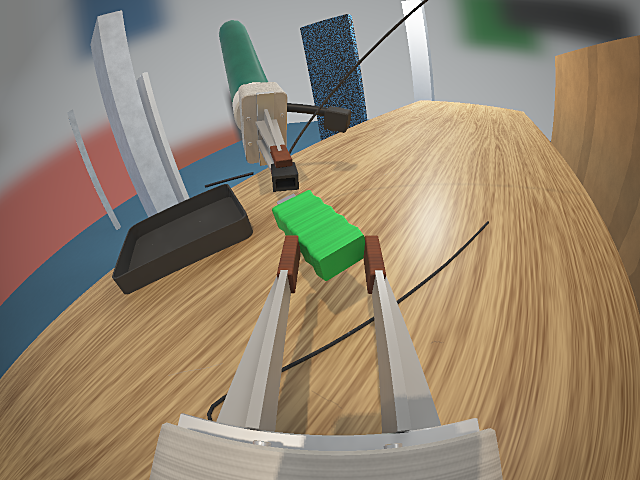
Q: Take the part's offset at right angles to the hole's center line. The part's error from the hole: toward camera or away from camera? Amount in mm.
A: Away from camera, 2 mm.
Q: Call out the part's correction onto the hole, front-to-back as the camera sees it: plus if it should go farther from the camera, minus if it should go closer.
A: -2 mm
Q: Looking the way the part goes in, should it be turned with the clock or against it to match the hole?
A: With it
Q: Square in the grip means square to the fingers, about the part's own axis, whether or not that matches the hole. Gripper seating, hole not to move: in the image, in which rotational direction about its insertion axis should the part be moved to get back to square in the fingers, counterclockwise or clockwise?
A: Clockwise
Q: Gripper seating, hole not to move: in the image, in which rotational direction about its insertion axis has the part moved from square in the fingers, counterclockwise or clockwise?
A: Counterclockwise
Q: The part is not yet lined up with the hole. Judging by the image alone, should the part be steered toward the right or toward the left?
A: Toward the right
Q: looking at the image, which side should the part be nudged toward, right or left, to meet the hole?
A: right
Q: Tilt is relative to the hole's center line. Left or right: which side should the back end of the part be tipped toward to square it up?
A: Left
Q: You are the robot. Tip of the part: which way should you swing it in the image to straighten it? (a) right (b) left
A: a
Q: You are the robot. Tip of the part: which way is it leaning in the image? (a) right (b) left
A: b
